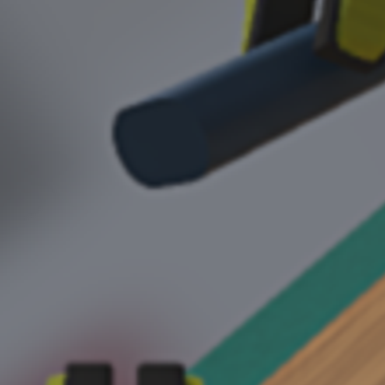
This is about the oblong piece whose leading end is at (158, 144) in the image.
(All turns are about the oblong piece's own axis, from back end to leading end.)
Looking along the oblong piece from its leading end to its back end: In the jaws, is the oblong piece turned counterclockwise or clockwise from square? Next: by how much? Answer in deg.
Clockwise, 14°
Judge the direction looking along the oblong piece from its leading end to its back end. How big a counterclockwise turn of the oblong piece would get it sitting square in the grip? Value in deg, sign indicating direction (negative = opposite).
14
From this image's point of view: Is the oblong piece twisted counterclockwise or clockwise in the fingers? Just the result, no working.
Clockwise
